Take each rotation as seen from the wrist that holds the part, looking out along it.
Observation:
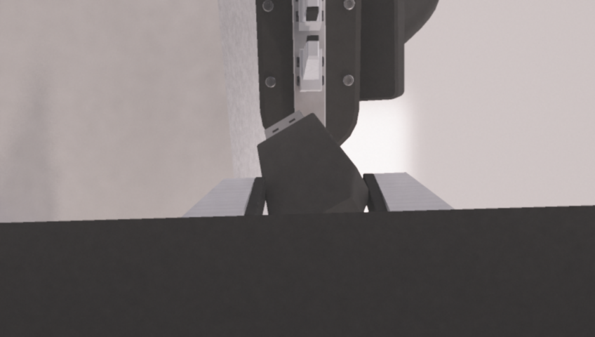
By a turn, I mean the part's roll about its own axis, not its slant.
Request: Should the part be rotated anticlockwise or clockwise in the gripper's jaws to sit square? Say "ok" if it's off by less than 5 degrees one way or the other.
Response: clockwise
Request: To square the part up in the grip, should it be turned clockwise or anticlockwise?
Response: clockwise
